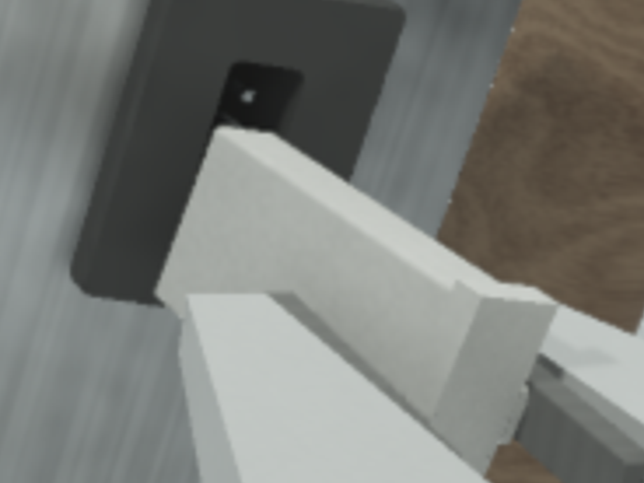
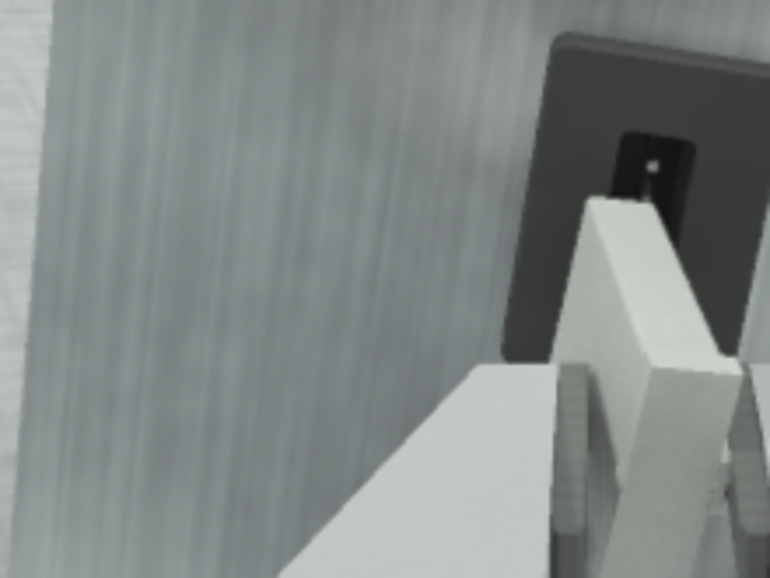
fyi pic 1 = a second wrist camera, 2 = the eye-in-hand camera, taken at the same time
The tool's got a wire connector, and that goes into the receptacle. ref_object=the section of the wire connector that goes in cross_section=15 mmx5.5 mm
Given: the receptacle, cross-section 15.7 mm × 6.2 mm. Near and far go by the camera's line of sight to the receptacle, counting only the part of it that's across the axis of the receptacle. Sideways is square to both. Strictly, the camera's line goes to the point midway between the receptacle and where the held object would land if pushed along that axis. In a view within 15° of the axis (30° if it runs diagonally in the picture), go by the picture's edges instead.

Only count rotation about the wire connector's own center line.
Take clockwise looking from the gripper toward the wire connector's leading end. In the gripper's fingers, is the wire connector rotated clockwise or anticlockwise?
clockwise

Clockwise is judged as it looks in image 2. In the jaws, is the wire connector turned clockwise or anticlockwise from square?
clockwise

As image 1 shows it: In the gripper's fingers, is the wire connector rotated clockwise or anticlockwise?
clockwise

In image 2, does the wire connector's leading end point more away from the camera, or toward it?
away
